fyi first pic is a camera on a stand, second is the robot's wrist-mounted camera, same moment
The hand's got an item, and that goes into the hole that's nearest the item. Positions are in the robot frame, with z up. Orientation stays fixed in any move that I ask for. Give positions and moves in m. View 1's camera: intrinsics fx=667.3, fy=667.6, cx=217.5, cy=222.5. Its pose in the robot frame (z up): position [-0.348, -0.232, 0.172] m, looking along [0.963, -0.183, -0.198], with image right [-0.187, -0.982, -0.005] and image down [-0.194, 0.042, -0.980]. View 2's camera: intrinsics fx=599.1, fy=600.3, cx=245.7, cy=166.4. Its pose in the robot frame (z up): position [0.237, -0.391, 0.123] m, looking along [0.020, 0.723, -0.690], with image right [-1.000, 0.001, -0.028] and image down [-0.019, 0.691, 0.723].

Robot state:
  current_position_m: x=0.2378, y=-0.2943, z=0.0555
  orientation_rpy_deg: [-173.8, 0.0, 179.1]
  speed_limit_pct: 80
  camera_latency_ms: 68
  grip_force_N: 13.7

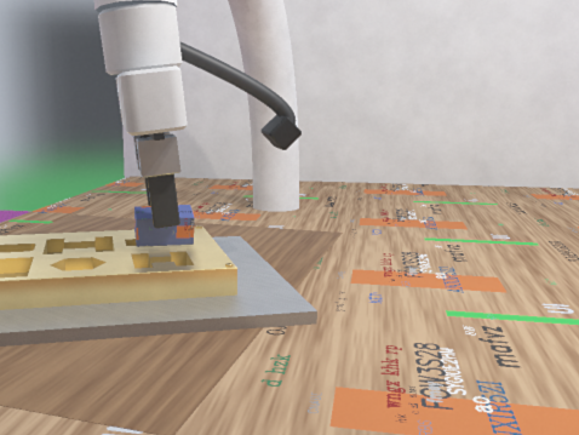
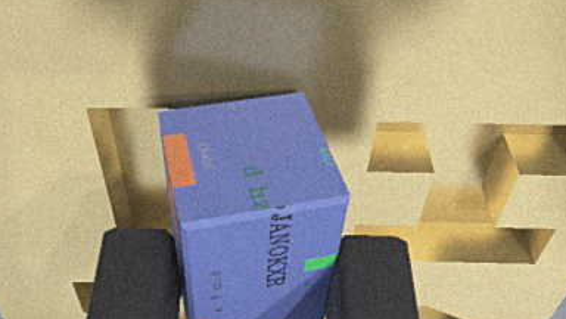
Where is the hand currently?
x=0.2378, y=-0.2943, z=0.0555

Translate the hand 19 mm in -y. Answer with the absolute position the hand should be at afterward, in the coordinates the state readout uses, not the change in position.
x=0.2378, y=-0.3133, z=0.0555
